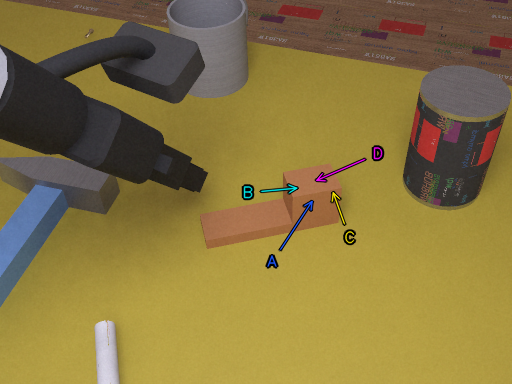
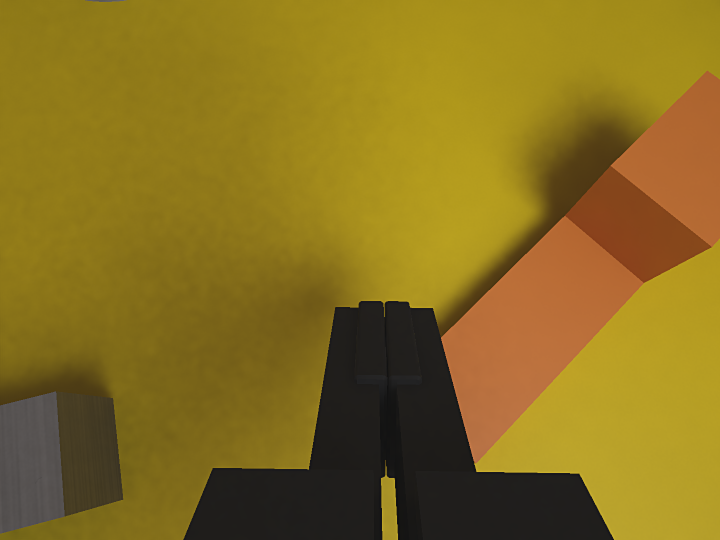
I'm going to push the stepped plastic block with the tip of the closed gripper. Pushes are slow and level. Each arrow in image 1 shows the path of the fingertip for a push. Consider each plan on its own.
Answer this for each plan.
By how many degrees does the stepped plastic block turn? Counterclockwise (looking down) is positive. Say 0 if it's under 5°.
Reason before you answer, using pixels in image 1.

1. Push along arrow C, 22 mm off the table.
Center of mass: (290, 205)
Path: (344, 224) to (333, 192)
Looking along the push, its line passes 41 mm right of the center of mass.
Pushing on the right turns it counterclockwise.
Answer: 25

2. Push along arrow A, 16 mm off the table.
Center of mass: (290, 205)
Path: (280, 249) to (312, 201)
Looking along the push, its line passes 14 mm right of the center of mass.
Pushing on the right turns it counterclockwise.
Answer: 24
